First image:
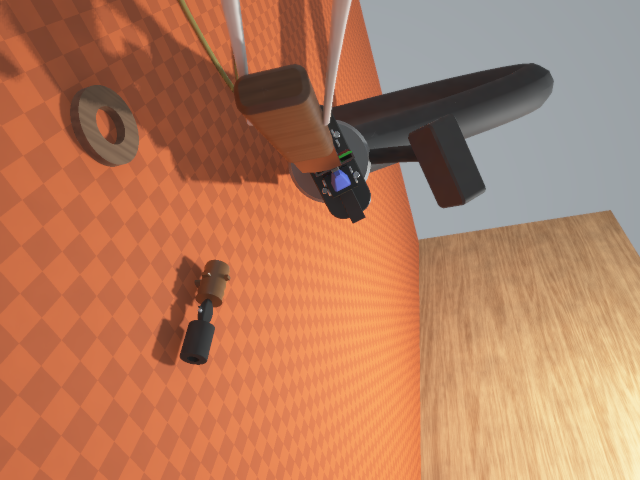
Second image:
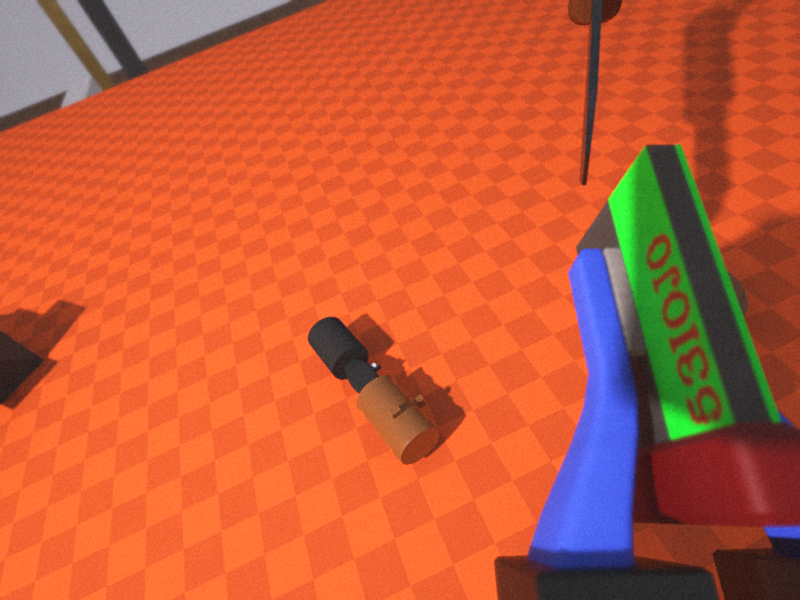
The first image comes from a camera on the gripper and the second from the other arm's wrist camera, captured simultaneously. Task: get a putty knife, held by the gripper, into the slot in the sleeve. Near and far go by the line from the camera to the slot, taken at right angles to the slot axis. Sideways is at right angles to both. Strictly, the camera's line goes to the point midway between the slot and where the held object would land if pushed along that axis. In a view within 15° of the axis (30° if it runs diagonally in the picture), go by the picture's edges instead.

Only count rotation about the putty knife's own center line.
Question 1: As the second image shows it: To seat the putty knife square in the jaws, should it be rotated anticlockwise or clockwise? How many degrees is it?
8.7° anticlockwise
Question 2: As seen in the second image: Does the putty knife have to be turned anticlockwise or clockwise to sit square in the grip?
anticlockwise
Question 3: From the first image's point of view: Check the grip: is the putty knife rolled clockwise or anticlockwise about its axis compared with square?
anticlockwise
